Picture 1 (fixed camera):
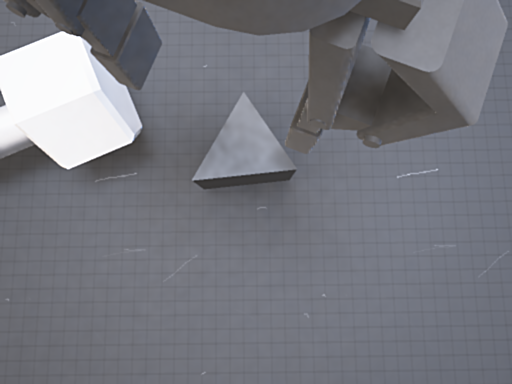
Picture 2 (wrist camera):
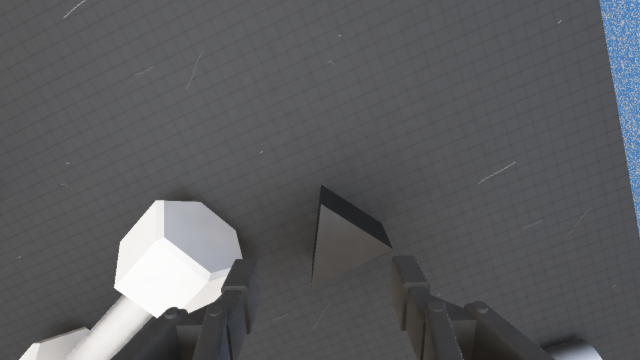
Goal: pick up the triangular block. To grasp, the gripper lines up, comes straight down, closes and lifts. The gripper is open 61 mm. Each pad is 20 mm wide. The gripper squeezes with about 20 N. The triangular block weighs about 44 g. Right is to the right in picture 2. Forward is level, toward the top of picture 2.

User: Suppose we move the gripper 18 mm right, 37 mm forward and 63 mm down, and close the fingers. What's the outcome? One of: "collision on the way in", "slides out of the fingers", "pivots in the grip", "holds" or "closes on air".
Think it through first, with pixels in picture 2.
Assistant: Open fingertips: (303, 169) and (402, 167)
Their height above the table: 17 mm
Way in: clear.
Between the pads: nothing. They close 5 mm to the side of it.
Answer: closes on air

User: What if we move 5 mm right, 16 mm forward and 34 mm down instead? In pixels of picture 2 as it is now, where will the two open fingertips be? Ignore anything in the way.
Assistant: (278, 219) and (389, 216)

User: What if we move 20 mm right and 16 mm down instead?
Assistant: (304, 262) and (423, 259)

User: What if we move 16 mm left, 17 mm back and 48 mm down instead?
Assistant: (248, 258) and (346, 256)
